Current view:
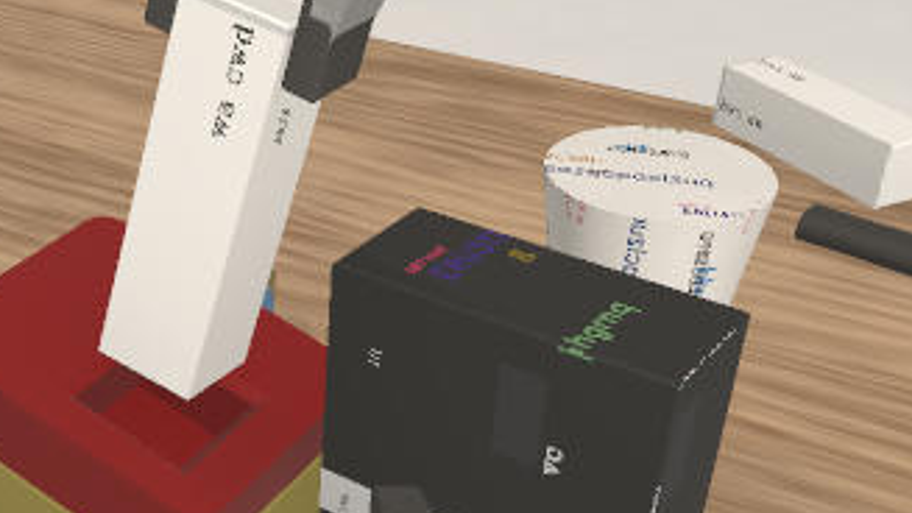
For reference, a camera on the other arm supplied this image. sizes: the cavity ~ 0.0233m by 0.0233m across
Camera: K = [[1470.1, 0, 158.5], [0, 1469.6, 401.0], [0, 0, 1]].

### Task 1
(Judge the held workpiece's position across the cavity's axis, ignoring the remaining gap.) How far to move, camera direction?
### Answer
6 mm toward the camera.

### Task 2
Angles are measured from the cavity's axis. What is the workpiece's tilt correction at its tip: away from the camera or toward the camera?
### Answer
The tip needs 9° away from the camera.

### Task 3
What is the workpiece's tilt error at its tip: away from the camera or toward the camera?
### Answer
The tip is off by 9° toward the camera.

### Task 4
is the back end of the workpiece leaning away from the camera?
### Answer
yes
